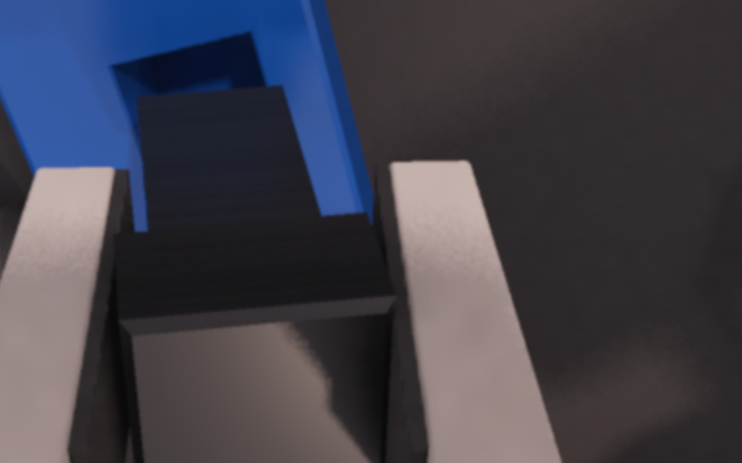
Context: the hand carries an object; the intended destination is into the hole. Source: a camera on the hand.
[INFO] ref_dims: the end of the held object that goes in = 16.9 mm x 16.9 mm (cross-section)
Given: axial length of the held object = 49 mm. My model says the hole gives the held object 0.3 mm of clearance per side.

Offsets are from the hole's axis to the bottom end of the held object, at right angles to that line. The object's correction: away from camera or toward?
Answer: Toward the camera.

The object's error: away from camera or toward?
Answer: Away from the camera.

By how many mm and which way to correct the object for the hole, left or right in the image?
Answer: 1.7 mm left

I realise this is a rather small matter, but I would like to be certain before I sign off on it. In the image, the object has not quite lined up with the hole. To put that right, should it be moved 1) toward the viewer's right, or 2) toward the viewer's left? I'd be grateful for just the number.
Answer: 2

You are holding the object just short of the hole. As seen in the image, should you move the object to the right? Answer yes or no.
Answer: No

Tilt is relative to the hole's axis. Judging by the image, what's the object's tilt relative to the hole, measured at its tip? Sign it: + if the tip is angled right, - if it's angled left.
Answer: -7°

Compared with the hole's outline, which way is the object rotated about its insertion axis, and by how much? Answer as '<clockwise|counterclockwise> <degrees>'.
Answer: clockwise 14

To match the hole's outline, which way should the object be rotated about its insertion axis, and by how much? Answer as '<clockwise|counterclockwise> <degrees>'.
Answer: counterclockwise 14

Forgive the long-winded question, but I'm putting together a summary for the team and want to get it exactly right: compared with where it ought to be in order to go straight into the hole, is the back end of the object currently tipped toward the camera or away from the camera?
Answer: Toward
